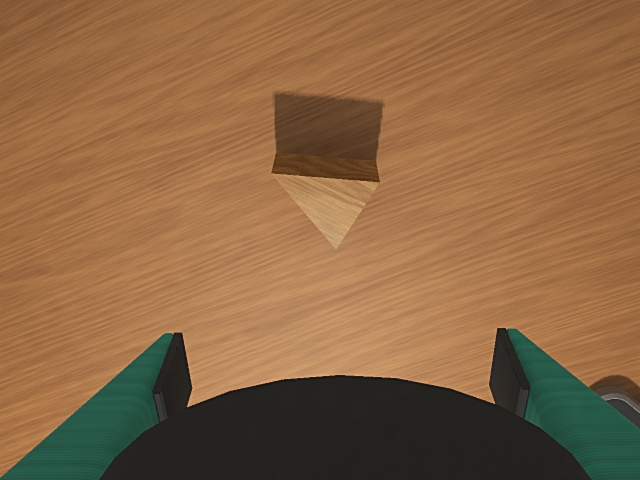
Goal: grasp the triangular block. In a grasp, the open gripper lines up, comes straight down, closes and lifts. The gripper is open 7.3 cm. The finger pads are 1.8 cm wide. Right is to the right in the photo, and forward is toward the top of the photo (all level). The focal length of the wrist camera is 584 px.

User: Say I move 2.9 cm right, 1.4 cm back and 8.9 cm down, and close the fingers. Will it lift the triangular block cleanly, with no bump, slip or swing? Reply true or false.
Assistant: false
